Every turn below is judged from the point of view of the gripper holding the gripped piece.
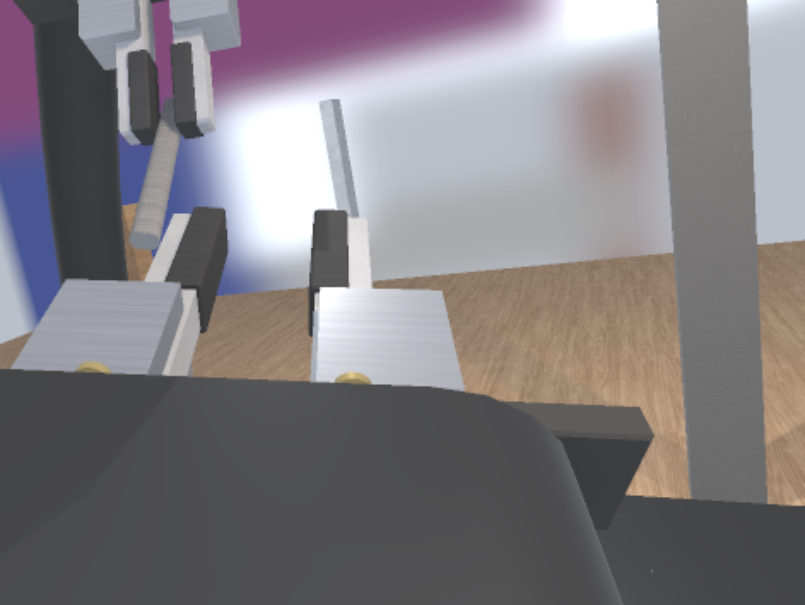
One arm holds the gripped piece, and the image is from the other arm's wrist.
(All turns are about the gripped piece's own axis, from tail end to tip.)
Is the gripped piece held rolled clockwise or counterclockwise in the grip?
counterclockwise
